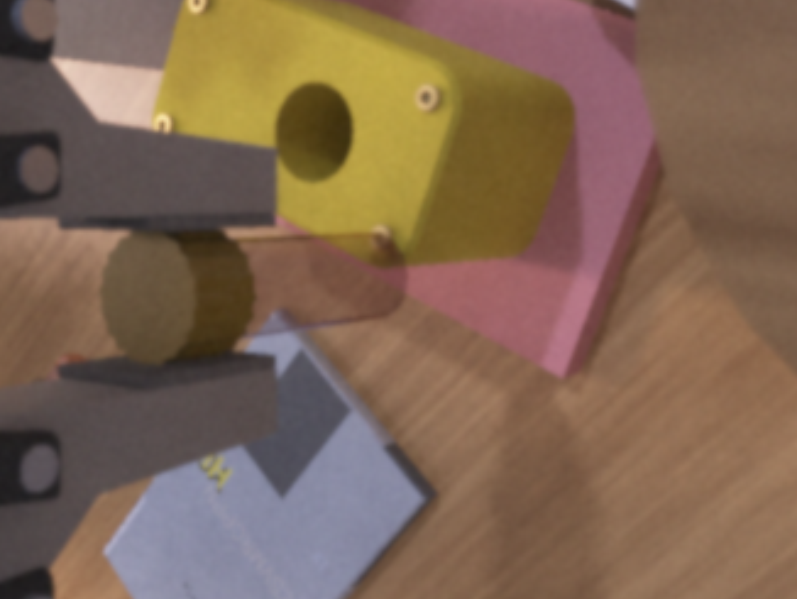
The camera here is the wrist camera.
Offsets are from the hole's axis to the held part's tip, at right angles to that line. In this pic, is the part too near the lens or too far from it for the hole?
Too near
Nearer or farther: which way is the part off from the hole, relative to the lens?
Nearer
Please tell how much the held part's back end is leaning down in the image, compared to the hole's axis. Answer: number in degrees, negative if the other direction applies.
0
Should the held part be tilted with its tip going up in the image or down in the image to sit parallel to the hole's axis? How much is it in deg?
0°
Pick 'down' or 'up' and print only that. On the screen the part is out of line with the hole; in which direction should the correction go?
up
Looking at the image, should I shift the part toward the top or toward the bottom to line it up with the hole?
Shift it toward the top of the image.
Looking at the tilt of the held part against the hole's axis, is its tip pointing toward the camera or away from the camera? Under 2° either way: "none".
none
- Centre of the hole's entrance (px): [313, 132]
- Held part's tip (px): [375, 275]
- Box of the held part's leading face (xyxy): [344, 236, 407, 314]
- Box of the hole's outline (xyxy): [274, 81, 353, 183]
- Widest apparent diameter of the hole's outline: 101 px
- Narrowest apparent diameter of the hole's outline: 79 px
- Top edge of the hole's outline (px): [312, 81]
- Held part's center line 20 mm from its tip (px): [292, 283]
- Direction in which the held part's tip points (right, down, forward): [0.60, 0.00, 0.80]
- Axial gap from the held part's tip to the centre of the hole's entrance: 3 mm
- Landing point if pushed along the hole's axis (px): [387, 274]
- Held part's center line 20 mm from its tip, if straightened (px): [292, 283]
